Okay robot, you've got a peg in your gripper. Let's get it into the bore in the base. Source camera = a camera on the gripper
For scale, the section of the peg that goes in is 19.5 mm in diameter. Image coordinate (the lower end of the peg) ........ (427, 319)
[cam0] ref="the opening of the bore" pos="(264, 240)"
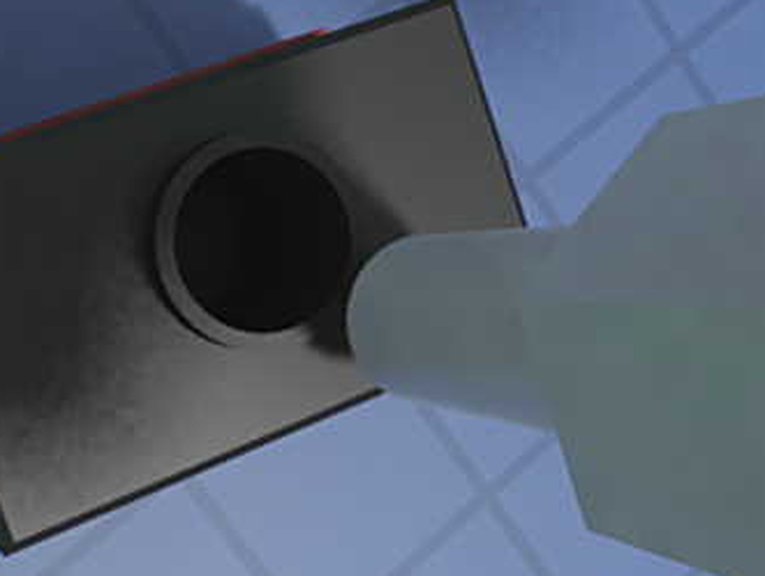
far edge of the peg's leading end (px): (506, 322)
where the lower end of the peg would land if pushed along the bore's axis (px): (396, 316)

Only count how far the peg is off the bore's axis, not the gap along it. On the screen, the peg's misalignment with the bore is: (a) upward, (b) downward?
(b) downward

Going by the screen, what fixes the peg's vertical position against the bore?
Bring it higher
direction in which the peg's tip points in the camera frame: [-0.31, 0.00, 0.95]
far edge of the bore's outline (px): (350, 245)
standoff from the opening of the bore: 9.2 mm
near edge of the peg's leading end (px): (347, 316)

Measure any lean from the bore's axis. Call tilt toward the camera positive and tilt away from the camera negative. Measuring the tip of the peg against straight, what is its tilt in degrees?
-4°

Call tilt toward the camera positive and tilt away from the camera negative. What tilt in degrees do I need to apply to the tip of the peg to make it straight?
+4°

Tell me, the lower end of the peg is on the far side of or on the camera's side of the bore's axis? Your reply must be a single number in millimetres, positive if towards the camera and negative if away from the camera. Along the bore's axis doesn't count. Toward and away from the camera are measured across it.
-17.2

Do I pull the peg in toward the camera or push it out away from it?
Pull it in toward the camera, 17.2 mm.
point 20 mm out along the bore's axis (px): (324, 239)
